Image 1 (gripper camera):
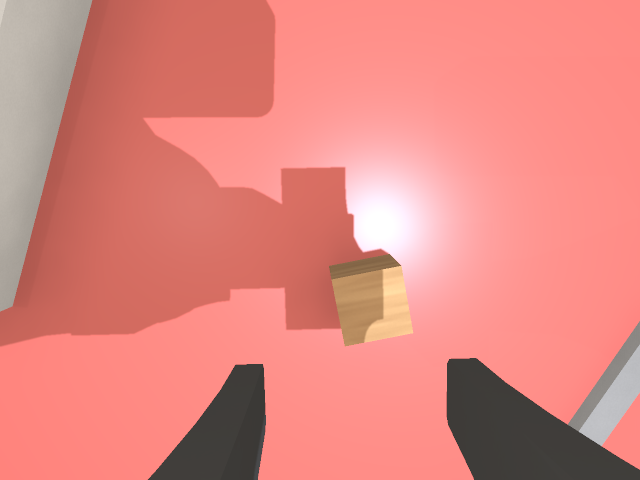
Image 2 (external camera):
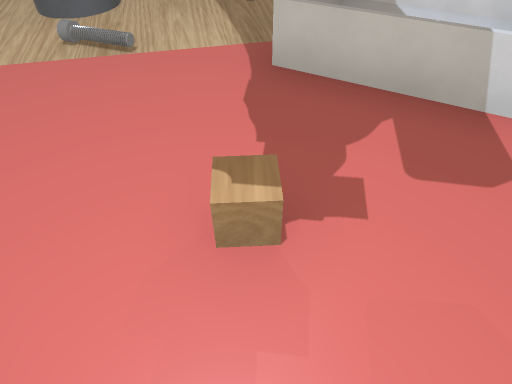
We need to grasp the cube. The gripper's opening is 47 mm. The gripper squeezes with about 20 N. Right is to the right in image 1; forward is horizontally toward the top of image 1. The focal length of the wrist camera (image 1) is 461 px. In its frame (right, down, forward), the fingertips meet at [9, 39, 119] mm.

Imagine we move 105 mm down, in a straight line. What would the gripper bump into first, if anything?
The cube

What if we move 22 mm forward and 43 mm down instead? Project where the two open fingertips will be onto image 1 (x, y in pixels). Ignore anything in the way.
[276, 276] and [413, 273]

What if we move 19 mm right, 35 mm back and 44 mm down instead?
[330, 428] and [459, 425]

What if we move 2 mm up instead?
[264, 397] and [448, 392]

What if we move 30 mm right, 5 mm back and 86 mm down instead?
[352, 313] and [457, 310]

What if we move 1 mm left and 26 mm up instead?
[247, 453] and [478, 446]

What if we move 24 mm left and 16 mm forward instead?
[168, 336] and [354, 331]

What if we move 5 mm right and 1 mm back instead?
[283, 397] and [465, 392]
